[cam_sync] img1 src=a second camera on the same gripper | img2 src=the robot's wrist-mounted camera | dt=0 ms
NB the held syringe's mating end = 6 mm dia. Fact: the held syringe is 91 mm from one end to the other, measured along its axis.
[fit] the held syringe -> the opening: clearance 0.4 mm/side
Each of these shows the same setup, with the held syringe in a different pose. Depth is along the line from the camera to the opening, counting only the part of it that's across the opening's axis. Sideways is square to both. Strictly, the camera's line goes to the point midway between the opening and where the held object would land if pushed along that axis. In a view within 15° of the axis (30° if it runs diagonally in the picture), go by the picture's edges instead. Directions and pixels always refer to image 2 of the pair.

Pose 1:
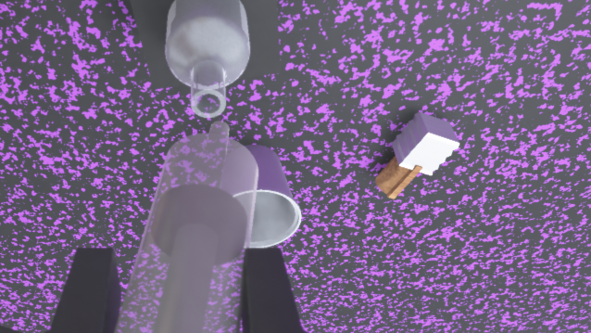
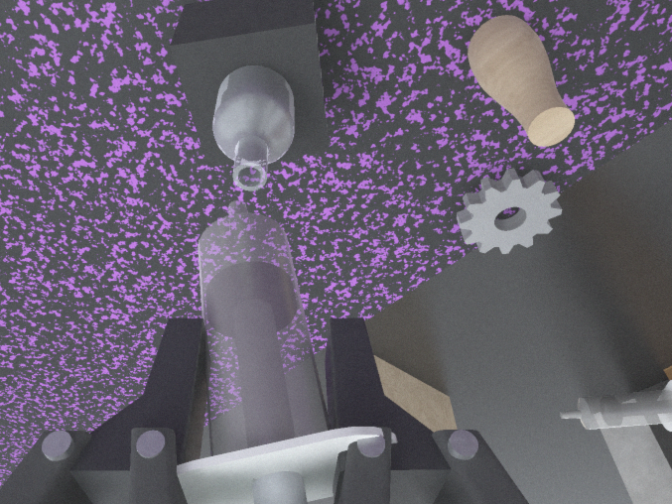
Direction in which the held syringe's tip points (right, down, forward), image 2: [-0.16, -0.73, 0.67]

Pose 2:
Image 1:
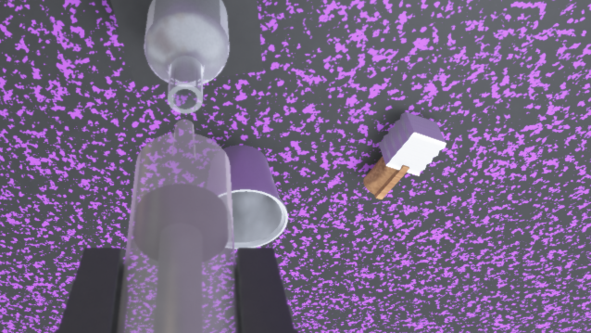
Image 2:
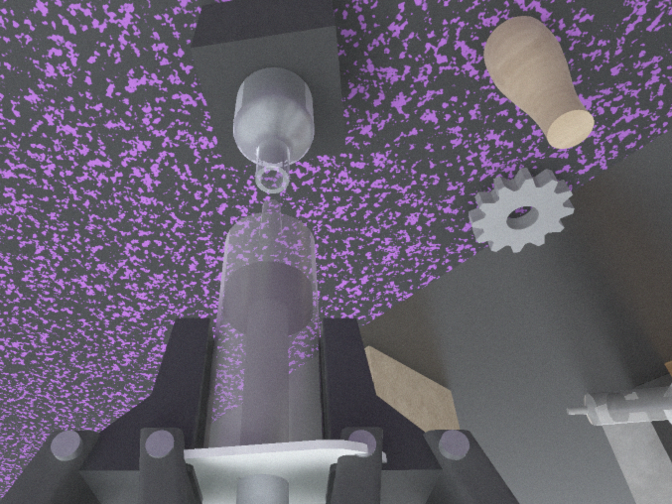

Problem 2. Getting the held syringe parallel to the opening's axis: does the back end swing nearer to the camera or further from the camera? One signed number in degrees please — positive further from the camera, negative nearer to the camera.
0
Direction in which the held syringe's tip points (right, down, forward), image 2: [-0.01, -0.73, 0.68]

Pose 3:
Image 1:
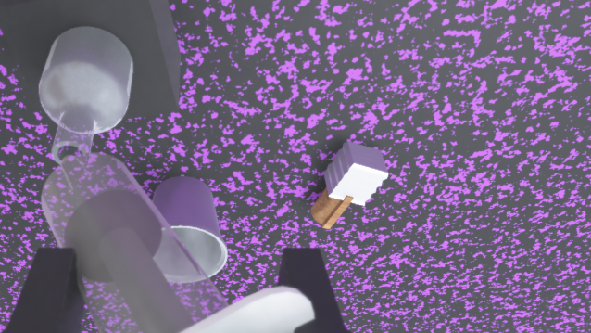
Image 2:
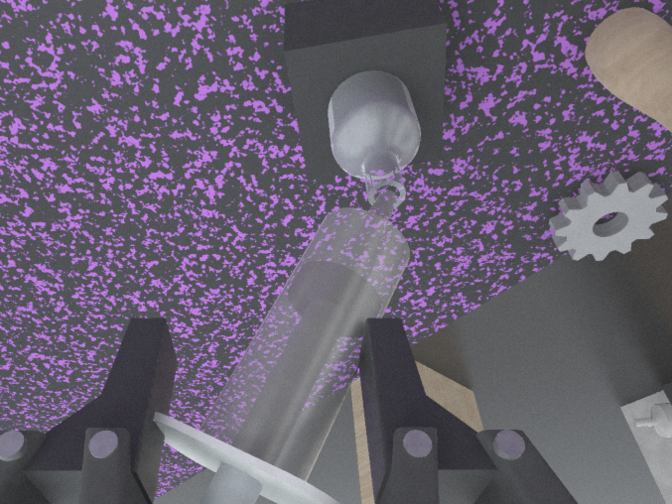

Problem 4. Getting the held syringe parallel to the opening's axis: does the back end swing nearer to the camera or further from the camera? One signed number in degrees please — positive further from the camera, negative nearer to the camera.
-2
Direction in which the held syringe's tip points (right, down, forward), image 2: [0.45, -0.76, 0.48]

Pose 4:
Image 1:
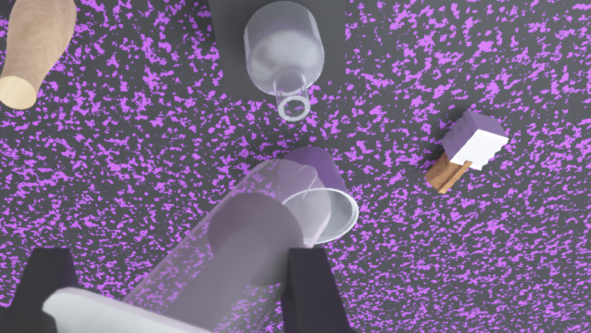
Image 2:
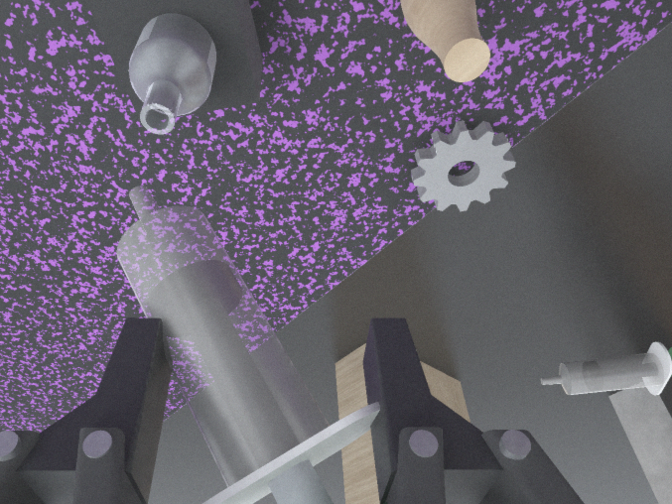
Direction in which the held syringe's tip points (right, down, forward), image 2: [-0.49, -0.77, 0.41]
